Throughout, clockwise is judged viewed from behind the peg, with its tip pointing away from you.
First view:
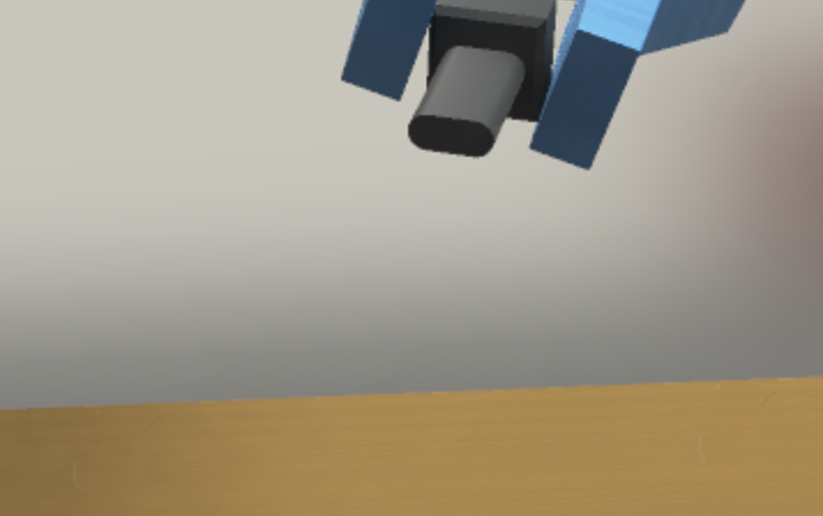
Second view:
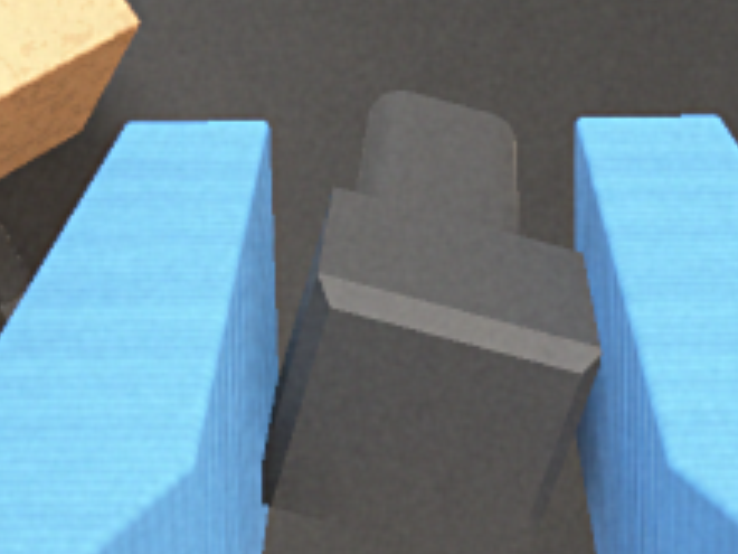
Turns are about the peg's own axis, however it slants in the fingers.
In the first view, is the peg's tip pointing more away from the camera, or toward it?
toward
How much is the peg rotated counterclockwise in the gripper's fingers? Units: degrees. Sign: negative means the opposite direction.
-16
